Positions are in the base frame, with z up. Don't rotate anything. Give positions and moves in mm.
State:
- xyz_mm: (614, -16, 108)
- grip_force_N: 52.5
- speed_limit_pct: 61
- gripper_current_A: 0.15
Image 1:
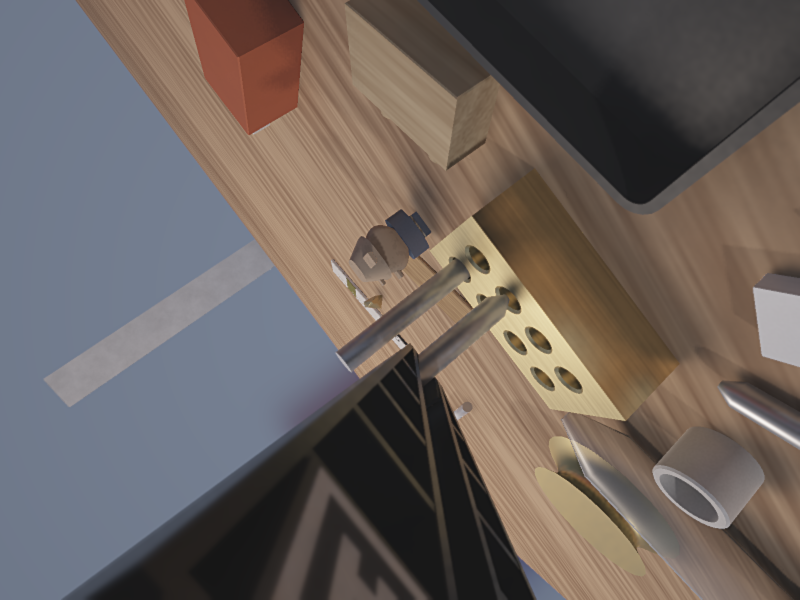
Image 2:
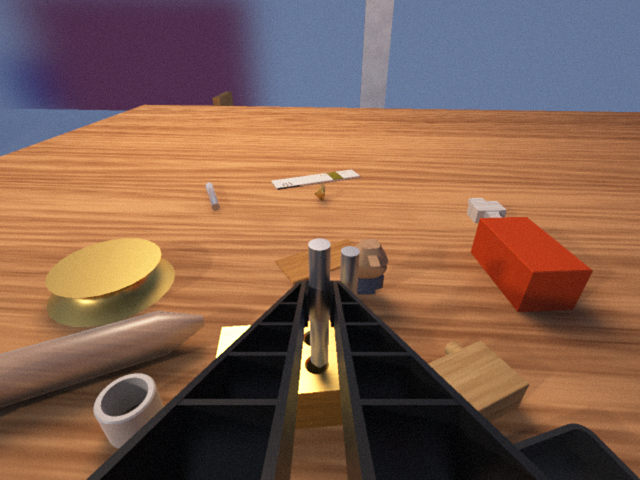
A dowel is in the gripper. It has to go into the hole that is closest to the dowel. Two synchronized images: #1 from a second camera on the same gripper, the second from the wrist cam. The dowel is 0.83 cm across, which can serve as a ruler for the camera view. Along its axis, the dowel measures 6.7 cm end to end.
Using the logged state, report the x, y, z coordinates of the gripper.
(614, -16, 108)
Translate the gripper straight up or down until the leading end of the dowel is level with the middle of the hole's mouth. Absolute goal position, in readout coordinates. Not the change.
(614, -16, 108)
